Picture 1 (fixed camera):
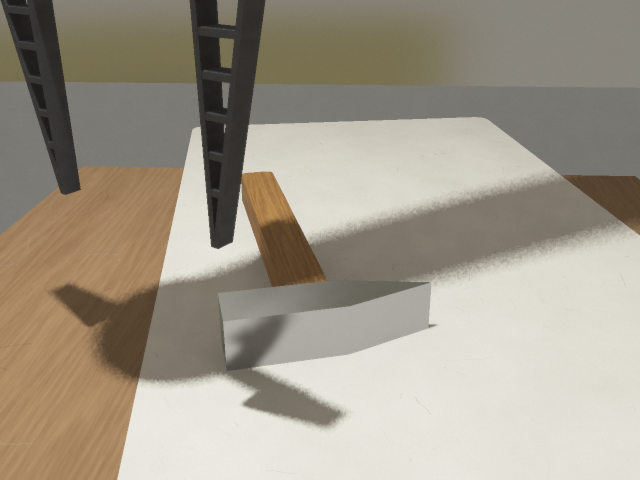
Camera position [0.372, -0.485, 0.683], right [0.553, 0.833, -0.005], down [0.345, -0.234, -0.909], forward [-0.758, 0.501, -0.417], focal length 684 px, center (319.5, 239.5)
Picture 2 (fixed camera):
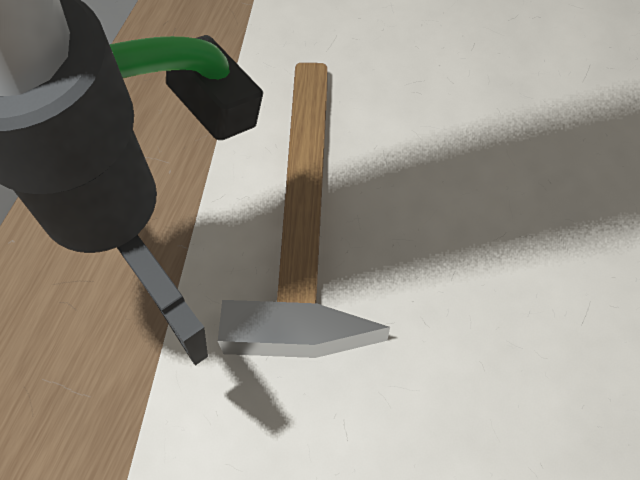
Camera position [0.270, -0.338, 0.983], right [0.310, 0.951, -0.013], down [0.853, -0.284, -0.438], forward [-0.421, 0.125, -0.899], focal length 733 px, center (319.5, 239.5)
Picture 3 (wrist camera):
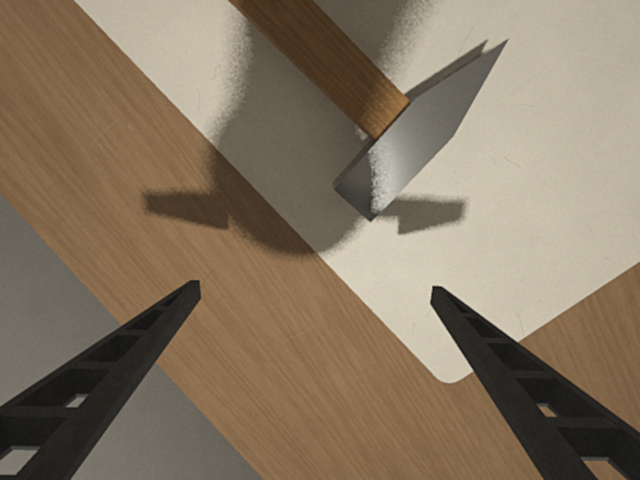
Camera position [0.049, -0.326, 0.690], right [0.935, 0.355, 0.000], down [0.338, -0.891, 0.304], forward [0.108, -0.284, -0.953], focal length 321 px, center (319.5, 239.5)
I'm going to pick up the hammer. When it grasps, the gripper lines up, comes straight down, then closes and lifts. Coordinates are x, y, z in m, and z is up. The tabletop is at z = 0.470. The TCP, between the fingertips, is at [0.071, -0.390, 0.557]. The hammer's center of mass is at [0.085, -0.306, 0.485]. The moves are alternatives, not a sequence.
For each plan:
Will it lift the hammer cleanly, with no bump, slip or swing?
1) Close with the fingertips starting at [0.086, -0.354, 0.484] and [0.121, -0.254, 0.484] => No
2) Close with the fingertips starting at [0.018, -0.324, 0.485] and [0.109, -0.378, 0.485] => No
